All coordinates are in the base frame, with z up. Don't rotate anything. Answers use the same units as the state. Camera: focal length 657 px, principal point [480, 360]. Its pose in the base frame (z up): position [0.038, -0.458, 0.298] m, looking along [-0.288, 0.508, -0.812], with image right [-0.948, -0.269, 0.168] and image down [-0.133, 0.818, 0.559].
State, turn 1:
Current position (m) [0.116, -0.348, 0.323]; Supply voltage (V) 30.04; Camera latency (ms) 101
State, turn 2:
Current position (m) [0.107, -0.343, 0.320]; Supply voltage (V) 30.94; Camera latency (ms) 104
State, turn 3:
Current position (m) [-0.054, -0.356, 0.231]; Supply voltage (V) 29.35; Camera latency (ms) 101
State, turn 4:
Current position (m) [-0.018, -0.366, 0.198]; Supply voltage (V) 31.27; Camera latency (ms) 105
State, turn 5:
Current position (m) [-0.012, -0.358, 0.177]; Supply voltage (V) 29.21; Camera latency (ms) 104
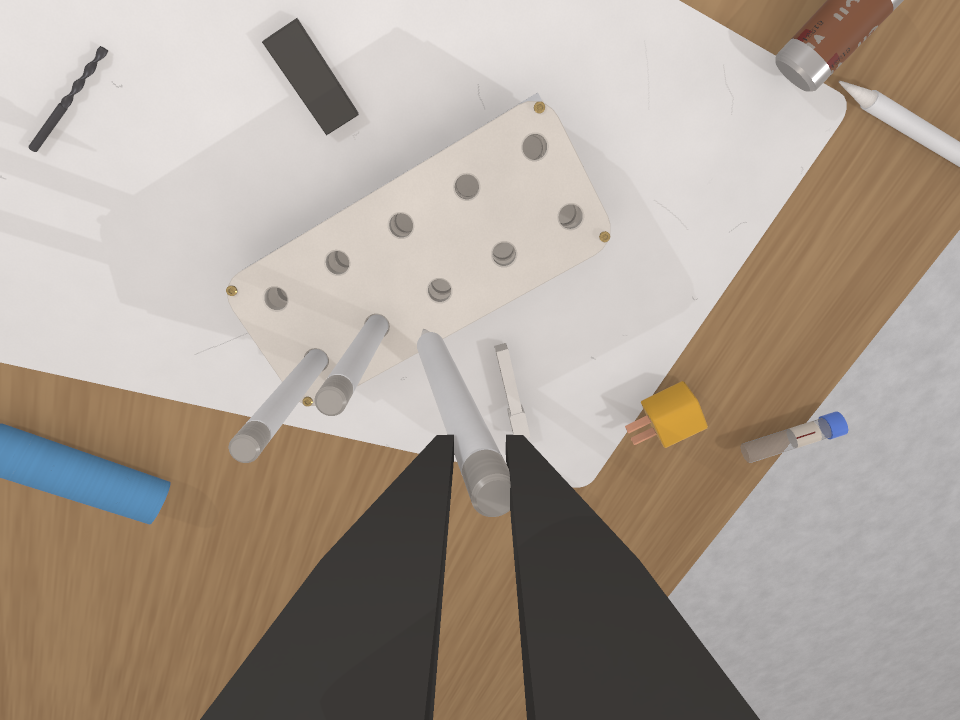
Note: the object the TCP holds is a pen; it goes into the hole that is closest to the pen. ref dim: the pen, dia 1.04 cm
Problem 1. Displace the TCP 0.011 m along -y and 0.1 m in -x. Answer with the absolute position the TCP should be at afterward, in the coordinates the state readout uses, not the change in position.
[-0.112, -0.369, 0.177]
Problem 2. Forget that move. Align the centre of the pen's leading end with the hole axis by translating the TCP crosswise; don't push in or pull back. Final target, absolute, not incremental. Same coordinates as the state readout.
[-0.014, -0.367, 0.175]
